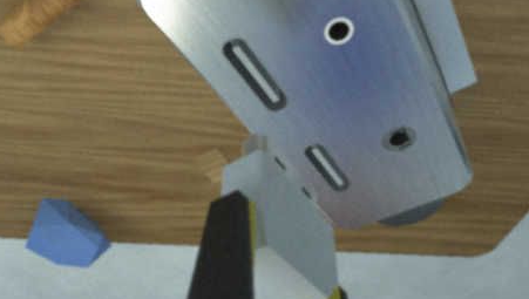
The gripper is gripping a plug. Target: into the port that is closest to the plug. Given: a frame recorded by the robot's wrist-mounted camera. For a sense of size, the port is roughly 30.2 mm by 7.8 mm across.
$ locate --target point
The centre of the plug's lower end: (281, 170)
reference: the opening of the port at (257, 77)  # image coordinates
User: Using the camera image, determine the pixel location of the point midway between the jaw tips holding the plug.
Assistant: (287, 249)
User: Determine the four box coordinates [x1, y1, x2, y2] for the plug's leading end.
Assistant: [243, 133, 315, 202]
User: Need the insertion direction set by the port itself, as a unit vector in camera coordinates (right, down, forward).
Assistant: [-0.02, -0.85, 0.52]
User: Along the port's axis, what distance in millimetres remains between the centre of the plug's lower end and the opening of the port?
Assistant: 41.3 mm
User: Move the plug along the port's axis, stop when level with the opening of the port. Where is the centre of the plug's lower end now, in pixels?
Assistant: (275, 71)
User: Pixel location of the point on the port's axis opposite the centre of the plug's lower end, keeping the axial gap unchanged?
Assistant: (259, 176)
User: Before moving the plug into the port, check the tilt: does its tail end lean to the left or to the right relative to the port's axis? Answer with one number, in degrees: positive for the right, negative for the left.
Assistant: -1
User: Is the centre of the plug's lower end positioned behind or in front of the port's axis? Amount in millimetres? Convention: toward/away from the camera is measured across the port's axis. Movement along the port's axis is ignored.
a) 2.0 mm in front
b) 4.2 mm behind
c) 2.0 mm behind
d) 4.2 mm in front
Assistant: a
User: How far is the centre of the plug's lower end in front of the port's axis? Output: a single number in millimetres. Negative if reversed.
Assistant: 2.0
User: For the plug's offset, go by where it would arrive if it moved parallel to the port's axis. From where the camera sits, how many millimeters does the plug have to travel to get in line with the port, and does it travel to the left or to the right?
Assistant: 5.8 mm, to the left
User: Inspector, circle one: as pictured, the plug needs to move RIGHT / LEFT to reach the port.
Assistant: Left
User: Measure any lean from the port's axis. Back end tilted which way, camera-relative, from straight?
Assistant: Toward the camera.
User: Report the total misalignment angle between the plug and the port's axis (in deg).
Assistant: 2°
